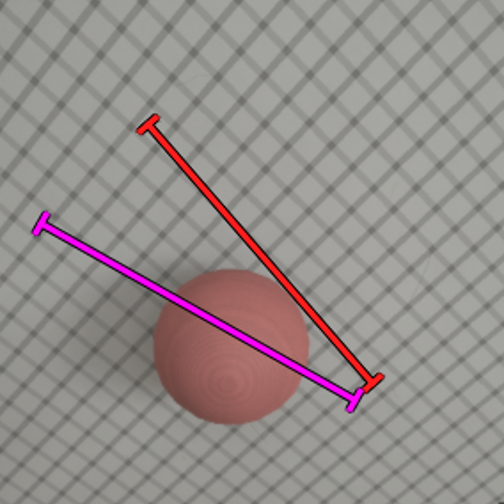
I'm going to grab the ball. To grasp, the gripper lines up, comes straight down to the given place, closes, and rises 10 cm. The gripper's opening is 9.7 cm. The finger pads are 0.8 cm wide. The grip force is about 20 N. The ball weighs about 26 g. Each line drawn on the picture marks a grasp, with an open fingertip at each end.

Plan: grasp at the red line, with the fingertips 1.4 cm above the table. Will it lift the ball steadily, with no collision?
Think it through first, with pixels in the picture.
Open fingertips: [148, 124] and [372, 383]
Way in: clear.
The fingers overlap it by 2.0 cm from their tips.
They only catch its edge, so the first finger pushes it aside.
Answer: No.
